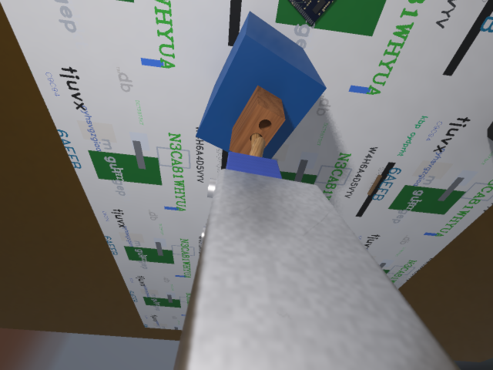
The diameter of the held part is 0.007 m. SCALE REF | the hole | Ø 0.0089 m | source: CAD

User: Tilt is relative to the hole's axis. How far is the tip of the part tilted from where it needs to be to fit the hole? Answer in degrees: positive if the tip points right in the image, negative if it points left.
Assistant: +7°

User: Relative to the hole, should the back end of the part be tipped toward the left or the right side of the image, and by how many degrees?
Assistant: Toward the right side, 7 degrees

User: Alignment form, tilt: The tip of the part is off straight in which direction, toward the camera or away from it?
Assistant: The tip is off straight by 9° away from the camera.

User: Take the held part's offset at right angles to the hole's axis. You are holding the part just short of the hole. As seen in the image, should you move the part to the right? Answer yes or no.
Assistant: Yes

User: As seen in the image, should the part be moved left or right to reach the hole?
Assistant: Right
